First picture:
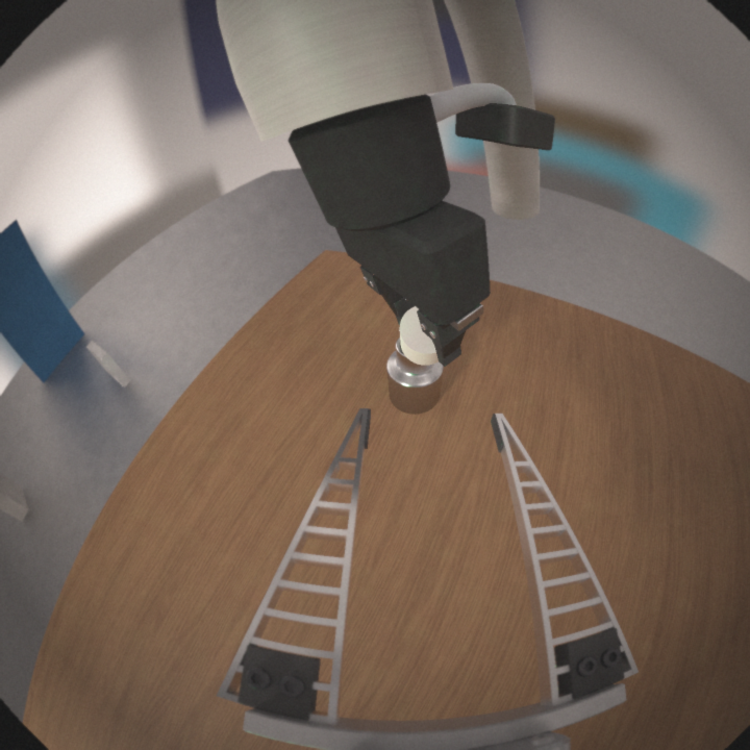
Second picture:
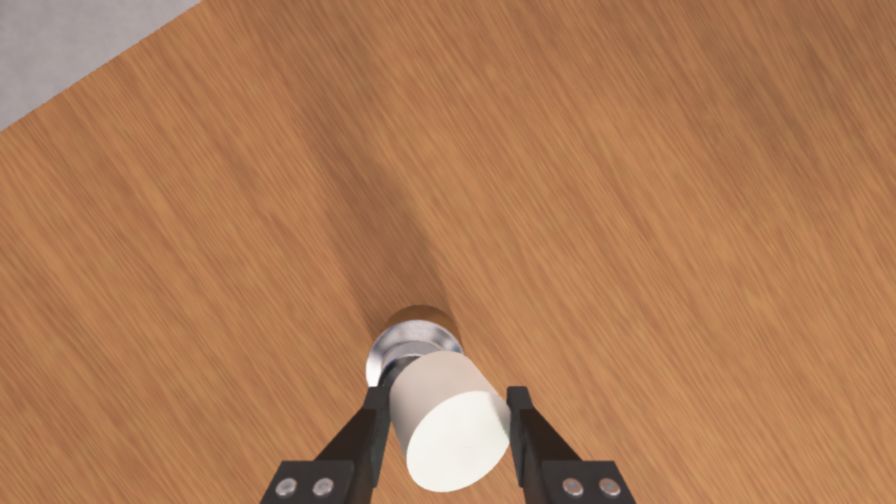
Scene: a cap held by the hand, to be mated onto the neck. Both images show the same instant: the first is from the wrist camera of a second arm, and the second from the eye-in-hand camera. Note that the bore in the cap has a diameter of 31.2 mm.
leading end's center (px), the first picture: (424, 342)
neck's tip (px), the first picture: (415, 344)
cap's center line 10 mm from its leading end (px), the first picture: (425, 336)
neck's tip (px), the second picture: (413, 392)
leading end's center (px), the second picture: (435, 394)
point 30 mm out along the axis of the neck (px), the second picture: (407, 432)
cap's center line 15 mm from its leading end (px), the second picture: (450, 421)
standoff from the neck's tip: 7.5 mm
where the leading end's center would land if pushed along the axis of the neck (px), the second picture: (435, 386)
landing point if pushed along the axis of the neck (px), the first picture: (424, 349)
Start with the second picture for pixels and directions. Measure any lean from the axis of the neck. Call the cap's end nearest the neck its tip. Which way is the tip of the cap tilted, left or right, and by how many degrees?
Left, 21 degrees
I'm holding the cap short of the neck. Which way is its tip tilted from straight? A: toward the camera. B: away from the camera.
A
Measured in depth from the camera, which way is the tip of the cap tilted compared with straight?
Toward the camera
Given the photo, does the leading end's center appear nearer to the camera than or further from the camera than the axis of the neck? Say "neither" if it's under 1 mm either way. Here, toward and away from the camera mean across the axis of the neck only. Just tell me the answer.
nearer
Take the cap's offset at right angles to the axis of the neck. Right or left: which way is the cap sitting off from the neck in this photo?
right
